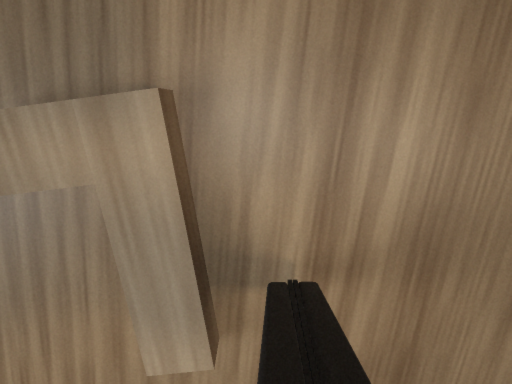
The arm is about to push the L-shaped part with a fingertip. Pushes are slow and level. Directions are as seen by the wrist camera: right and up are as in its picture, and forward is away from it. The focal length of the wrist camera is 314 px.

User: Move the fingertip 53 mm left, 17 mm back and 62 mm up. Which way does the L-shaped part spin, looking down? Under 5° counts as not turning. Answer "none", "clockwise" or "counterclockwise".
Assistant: counterclockwise
